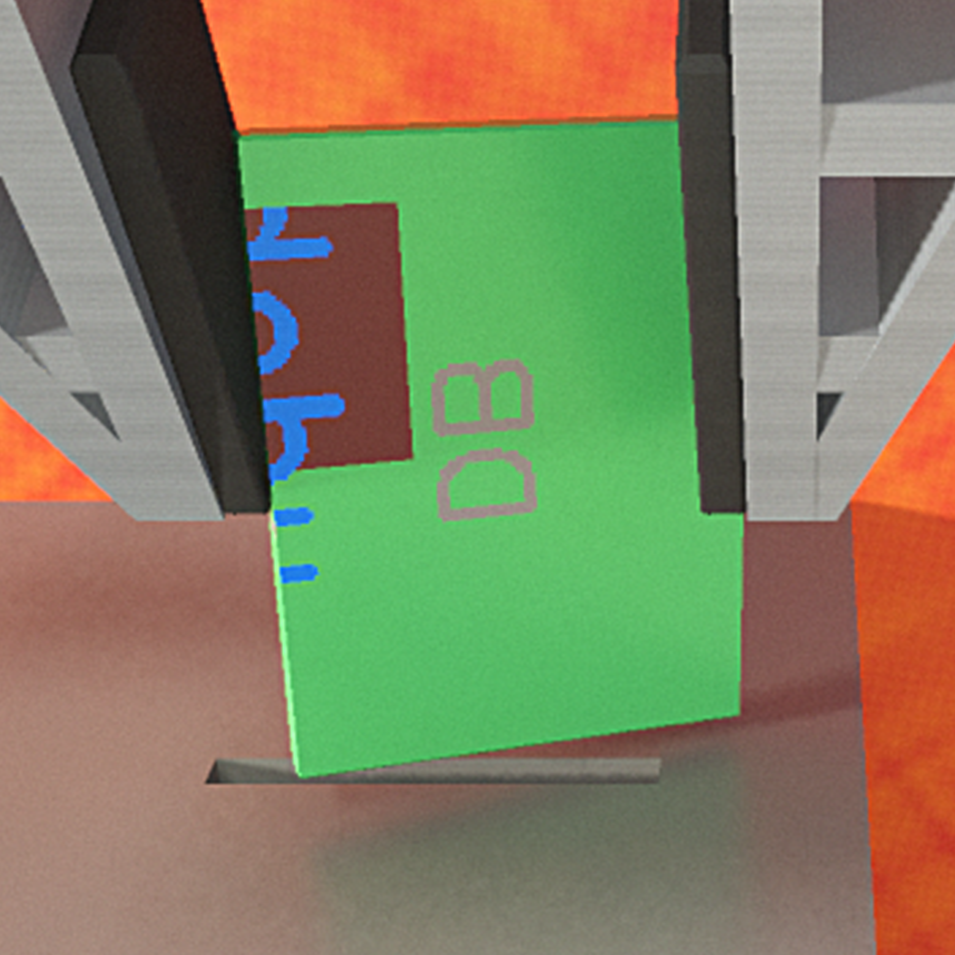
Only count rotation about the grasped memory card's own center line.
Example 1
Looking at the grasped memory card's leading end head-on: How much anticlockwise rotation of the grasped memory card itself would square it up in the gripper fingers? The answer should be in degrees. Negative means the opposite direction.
22
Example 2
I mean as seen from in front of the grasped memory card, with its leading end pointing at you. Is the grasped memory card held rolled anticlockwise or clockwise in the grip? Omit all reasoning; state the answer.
clockwise
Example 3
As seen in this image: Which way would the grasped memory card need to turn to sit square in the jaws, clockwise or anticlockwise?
clockwise
